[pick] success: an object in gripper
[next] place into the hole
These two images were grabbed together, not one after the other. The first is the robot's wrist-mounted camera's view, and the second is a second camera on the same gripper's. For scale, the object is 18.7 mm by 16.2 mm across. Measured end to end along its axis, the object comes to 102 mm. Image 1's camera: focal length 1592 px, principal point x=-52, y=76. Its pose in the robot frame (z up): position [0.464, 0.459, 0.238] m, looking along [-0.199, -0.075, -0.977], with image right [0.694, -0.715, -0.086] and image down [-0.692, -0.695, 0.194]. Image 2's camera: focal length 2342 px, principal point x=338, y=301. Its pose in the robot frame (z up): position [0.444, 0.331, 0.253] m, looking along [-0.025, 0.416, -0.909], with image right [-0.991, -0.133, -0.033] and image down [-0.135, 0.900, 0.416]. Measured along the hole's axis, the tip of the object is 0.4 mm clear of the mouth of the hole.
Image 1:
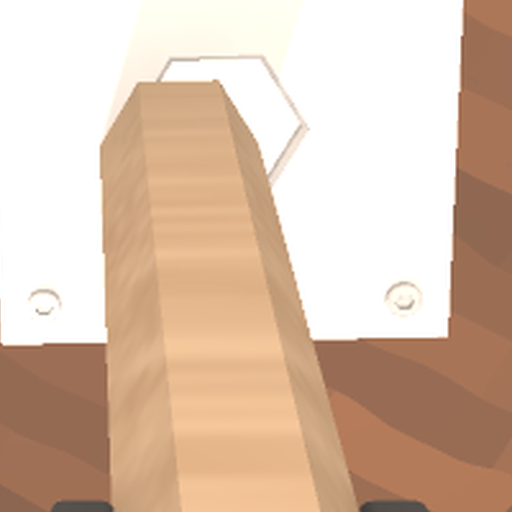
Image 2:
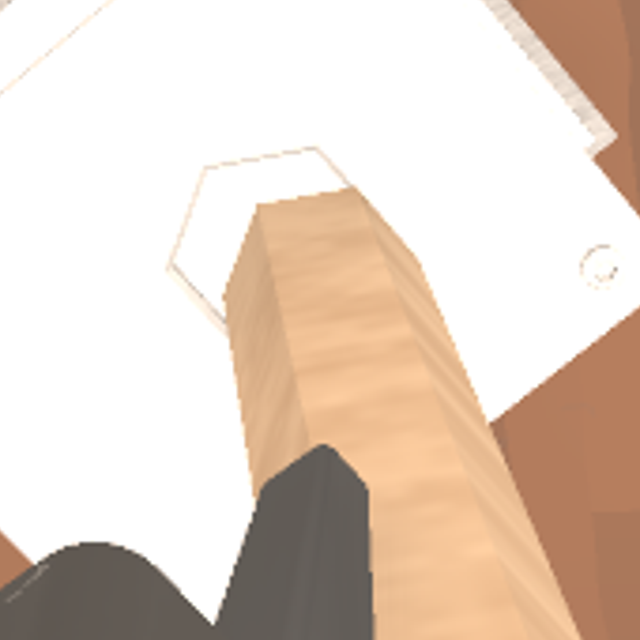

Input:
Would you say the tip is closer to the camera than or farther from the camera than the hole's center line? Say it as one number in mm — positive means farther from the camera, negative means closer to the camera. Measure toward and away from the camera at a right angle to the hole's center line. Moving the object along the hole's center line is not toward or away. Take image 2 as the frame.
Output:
3
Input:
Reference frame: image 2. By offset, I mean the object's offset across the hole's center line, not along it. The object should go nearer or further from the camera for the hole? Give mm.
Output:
Nearer, 3 mm.
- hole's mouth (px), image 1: x=216, y=131
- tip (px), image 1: x=178, y=144
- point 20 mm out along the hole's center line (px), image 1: x=231, y=199
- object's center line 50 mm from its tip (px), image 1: x=212, y=365
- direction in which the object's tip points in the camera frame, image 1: [0.07, -0.35, 0.93]
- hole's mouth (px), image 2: x=278, y=250
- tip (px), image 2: x=320, y=277
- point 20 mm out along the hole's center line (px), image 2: x=290, y=323
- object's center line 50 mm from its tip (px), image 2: x=379, y=483
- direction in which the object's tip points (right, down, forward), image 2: [-0.09, -0.31, 0.94]
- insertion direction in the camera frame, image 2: [-0.08, -0.33, 0.94]
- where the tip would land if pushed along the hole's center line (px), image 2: x=320, y=275
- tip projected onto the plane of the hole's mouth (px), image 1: x=178, y=143
